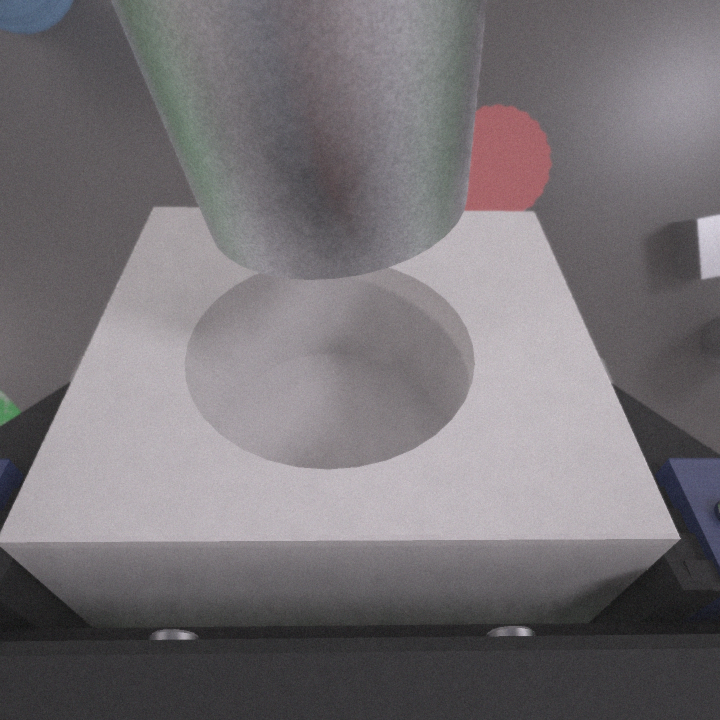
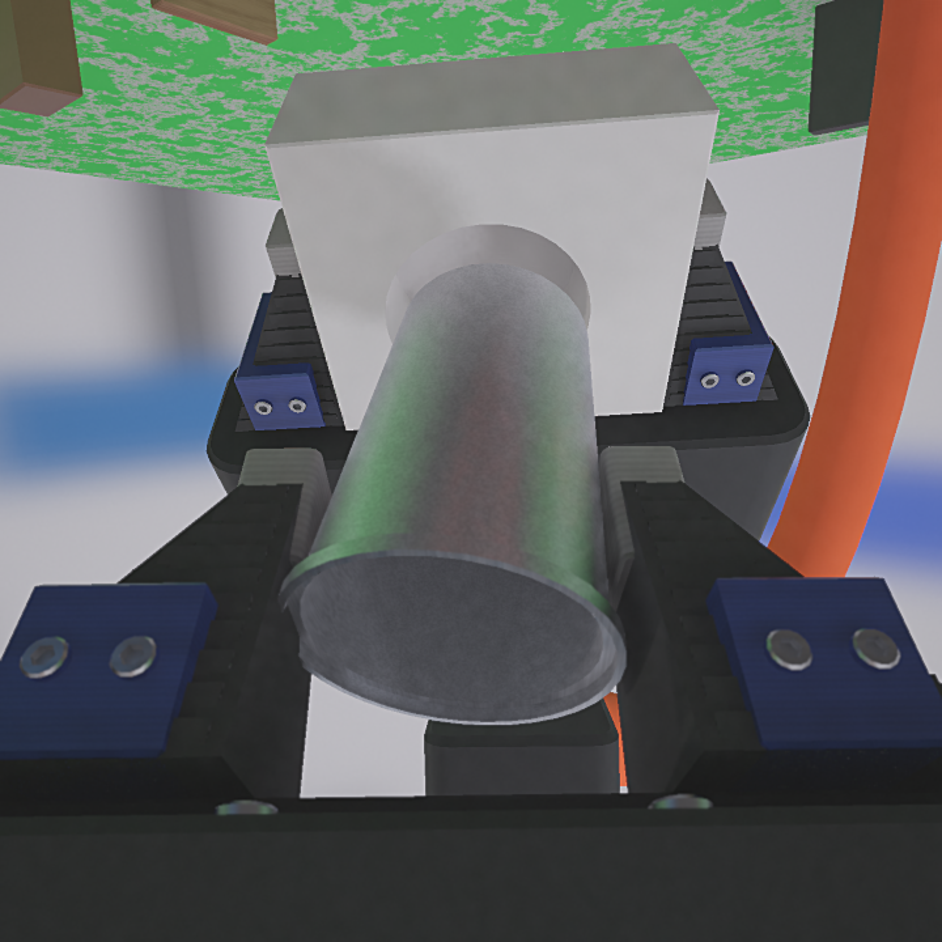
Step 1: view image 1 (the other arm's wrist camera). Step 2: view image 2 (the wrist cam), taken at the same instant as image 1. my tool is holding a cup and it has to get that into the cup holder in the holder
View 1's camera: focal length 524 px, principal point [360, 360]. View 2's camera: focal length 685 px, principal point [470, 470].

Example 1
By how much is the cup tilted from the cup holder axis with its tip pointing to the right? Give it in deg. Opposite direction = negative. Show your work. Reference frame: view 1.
Tip at [336, 199]
10 mm back along its center line: [324, 120]
If it were straight, that would be at [335, 119]
The difference has a component of 11.4 px to the left
At about 8.85 px/mm, that's 11.4 / 8.85 = 1.3 mm
Its rear end leans asin(1.3 / 10) = 7° that way, so its tip points to the right
Answer: +7

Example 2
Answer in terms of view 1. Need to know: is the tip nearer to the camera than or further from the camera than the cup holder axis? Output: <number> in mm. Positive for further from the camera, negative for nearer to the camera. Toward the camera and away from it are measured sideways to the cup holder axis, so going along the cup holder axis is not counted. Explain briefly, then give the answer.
View 1: tip at [336, 199], cup holder at [331, 344]
View 2: tip at [493, 347], cup holder at [487, 319]
Let g be the gap along the axis, d the offset away from view 1's camera, and s the offset to the right in view 1
s ≈ 1.0 mm
In view 1 it looks 18.4 mm out along the axis: 0.7 g + 0.71 d - 0.01 s = 18.4
In view 2 it looks 4.7 mm out along the axis: 0.58 g - 0.81 d - 0.03 s = 4.7
Solving: g = 18.7 mm, d = 7.5 mm
Answer: +7.5
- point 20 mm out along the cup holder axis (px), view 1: [328, 222]
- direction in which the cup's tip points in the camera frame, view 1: [0.11, 0.68, 0.72]
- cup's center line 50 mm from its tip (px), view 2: [456, 595]
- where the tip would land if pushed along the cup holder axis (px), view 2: [490, 286]
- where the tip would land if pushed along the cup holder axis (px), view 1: [337, 309]

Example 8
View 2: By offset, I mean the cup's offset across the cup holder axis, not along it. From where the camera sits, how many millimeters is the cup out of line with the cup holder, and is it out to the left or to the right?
0.8 mm, to the right

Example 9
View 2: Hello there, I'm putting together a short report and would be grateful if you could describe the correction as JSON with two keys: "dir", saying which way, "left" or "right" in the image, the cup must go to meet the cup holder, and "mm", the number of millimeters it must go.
{"dir": "left", "mm": 0.8}

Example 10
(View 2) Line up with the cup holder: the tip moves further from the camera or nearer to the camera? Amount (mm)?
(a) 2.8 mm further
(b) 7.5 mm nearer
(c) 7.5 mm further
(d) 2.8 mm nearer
c

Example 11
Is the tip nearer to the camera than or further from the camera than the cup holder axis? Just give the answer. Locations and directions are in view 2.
nearer
